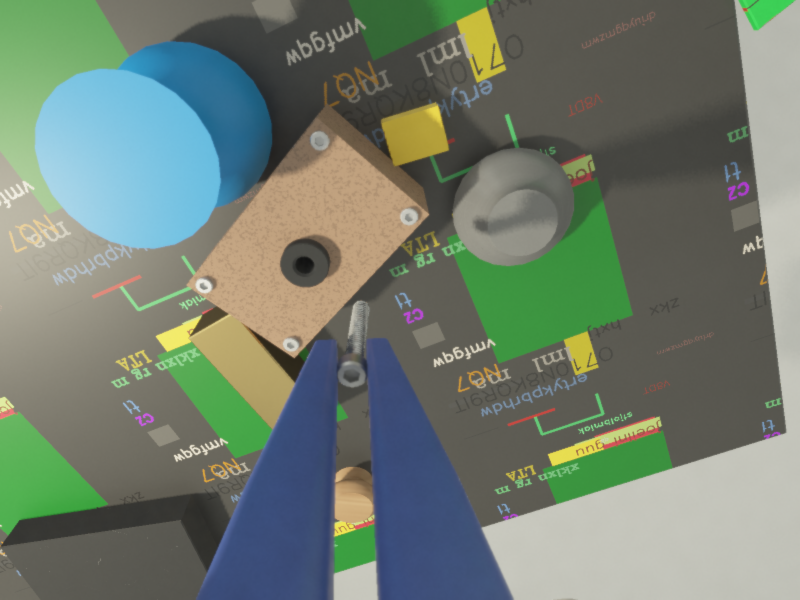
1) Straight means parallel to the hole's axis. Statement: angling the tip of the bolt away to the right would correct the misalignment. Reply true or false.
false

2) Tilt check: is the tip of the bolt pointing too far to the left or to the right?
right

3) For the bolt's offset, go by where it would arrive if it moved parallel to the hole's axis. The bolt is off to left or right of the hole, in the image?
Right

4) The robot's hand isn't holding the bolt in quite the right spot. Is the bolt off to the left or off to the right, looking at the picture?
It's off to the right.

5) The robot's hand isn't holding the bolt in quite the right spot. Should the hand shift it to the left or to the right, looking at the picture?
It should shift it to the left.
